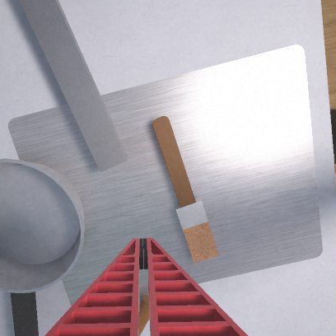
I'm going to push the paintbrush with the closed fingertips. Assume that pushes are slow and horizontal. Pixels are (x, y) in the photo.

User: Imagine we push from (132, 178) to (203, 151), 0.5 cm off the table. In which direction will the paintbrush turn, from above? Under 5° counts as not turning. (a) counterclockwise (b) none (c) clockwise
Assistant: c
